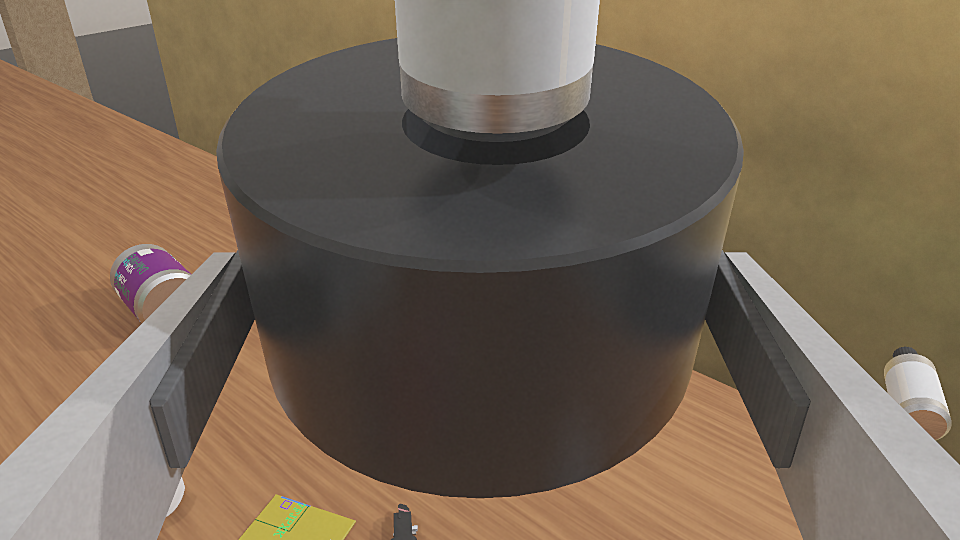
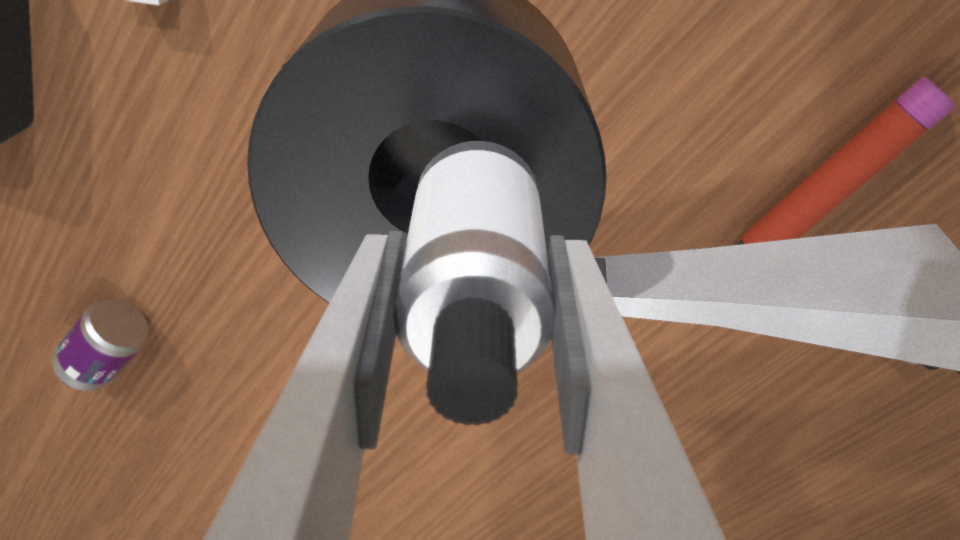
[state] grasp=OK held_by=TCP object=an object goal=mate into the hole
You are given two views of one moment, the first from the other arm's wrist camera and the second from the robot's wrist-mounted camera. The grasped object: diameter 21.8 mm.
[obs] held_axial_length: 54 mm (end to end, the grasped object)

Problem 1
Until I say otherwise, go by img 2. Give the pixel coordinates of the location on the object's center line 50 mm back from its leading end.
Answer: (472, 372)
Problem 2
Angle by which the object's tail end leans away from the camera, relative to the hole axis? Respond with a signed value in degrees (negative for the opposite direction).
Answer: 0
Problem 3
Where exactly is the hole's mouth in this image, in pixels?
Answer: (433, 182)
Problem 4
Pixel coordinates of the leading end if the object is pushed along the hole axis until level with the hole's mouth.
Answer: (478, 180)
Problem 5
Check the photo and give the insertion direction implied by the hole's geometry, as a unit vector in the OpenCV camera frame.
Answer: [0.01, -0.53, 0.85]
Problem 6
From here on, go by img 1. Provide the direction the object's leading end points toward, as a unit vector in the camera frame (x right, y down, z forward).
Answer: [0.00, 0.80, 0.60]
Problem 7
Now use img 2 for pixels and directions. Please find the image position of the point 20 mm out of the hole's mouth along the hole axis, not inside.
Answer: (426, 234)
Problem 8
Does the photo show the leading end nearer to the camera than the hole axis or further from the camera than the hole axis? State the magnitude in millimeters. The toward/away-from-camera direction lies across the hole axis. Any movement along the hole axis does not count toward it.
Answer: Nearer, 1.3 mm
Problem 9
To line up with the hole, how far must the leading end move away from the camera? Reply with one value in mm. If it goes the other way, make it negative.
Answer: 1.3
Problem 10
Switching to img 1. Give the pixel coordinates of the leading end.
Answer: (495, 107)
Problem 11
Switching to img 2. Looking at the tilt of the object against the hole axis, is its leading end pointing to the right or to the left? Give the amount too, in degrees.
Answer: 0 degrees
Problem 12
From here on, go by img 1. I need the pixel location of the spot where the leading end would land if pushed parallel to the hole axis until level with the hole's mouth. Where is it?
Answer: (494, 149)
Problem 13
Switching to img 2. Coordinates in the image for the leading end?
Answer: (477, 193)
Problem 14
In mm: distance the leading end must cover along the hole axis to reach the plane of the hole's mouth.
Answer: 5.4 mm
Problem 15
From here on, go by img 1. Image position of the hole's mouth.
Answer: (495, 119)
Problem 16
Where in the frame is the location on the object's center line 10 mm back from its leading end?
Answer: (496, 22)
